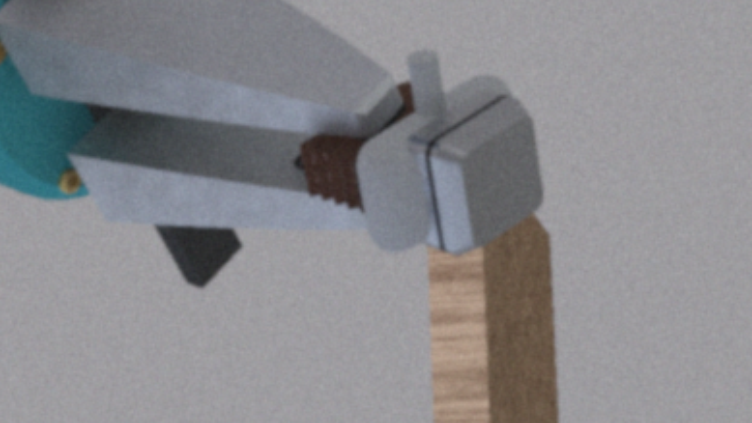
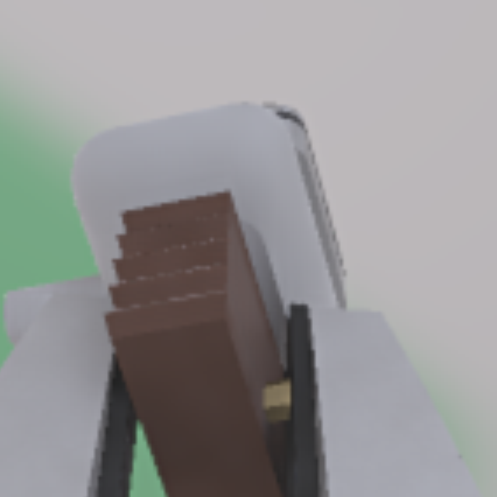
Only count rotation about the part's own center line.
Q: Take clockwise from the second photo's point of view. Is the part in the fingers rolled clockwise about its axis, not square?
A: no
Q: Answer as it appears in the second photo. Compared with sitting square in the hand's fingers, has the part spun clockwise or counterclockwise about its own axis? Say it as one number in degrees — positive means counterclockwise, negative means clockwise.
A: 17
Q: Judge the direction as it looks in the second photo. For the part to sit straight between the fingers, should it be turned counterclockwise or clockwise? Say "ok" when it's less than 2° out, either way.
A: clockwise
